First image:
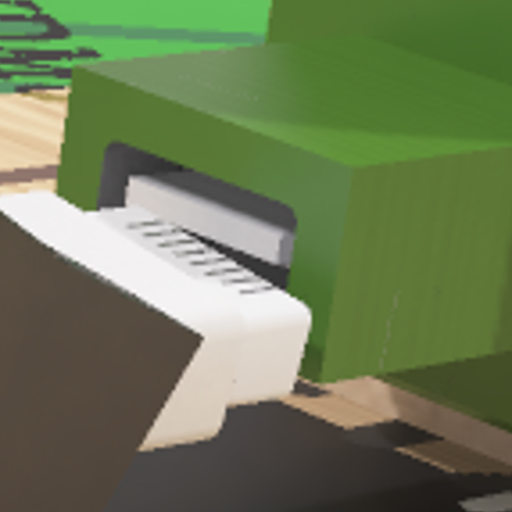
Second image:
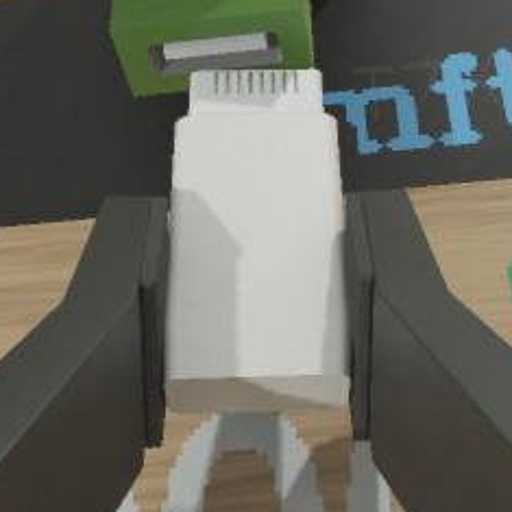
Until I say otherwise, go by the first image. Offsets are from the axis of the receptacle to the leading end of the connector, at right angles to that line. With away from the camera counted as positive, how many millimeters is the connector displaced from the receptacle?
-3.3 mm

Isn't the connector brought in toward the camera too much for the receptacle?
Yes

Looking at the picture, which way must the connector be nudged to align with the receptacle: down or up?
Up

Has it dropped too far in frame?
Yes

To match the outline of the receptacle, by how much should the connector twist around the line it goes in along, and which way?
Anticlockwise, 8°.

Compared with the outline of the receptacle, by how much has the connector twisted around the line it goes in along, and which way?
Clockwise, 8°.

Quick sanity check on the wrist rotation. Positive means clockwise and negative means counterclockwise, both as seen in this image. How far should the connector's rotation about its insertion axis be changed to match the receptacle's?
-8°
